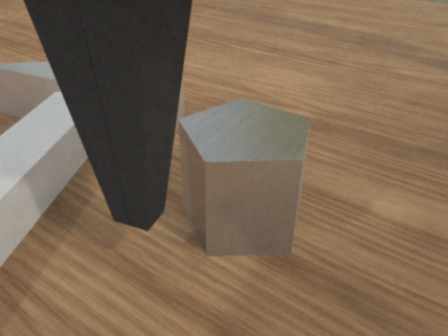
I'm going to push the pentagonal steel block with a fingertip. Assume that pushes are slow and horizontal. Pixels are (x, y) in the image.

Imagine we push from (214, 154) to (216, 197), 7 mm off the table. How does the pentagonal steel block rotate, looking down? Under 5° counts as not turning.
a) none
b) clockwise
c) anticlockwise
c

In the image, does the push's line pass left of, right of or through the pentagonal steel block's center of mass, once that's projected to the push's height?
Left of it

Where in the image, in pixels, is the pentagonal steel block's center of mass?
(245, 175)

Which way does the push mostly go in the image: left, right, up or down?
down
